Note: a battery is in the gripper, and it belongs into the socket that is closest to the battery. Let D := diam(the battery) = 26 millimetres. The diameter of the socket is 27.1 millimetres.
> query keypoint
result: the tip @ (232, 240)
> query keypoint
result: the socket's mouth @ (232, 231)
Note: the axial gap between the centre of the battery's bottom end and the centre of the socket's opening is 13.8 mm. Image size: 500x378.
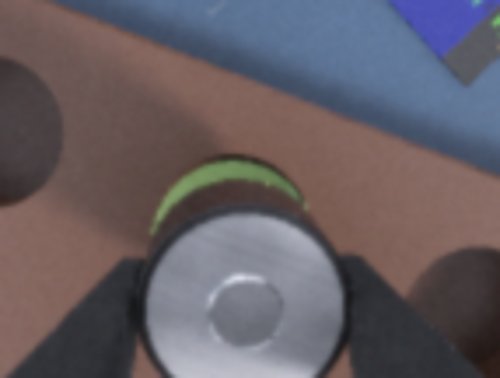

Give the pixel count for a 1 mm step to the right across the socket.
5.8
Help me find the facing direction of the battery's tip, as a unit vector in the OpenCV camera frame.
[-0.03, 0.04, 1.00]
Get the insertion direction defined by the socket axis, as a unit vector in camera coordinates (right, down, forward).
[0.00, 0.08, 1.00]
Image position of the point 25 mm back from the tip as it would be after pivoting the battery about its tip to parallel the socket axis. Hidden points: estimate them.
(231, 263)
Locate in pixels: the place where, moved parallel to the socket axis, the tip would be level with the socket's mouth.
(233, 230)
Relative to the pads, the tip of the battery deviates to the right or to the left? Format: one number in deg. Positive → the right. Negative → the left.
-2
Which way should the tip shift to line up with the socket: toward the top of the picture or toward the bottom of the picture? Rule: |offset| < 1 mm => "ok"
ok
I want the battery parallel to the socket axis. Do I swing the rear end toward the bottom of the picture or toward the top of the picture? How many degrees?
2° up
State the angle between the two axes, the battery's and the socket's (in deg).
3
